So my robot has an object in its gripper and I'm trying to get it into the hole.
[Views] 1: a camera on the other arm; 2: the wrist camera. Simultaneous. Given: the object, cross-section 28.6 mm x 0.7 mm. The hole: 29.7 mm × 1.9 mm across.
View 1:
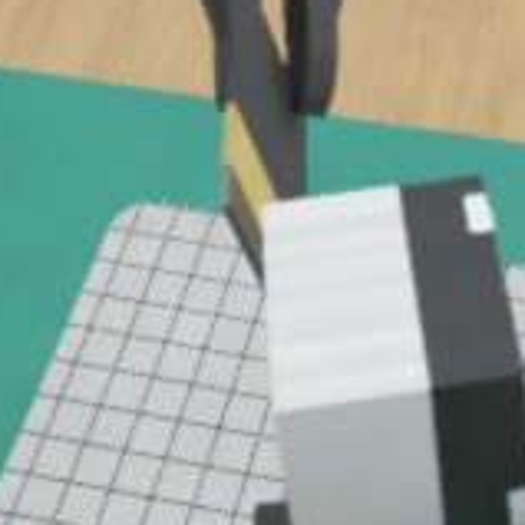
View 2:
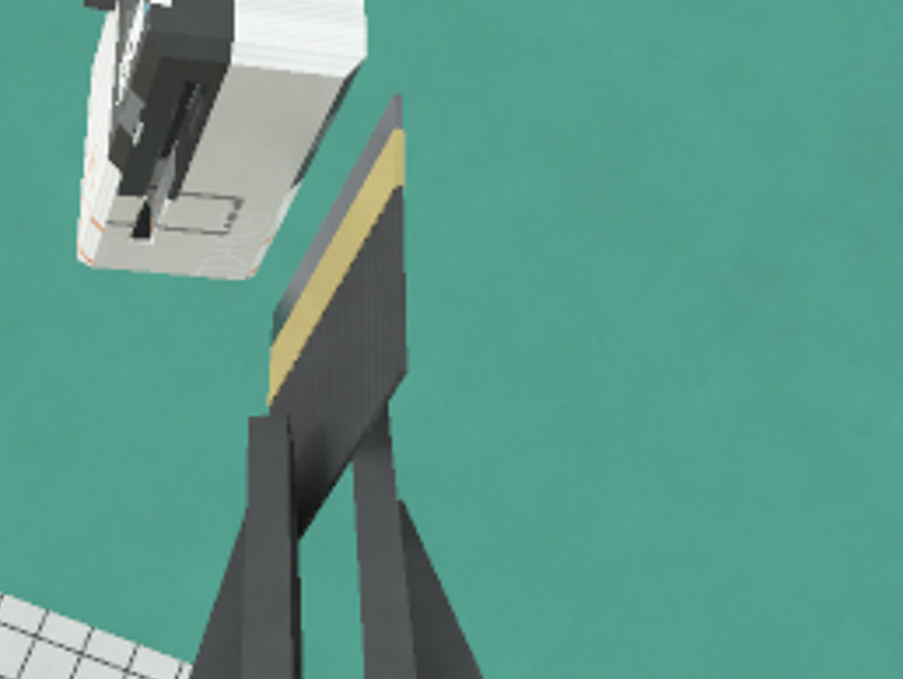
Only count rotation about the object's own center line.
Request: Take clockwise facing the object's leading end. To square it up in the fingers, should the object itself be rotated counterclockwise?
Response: No
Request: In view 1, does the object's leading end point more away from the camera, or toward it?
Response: Toward
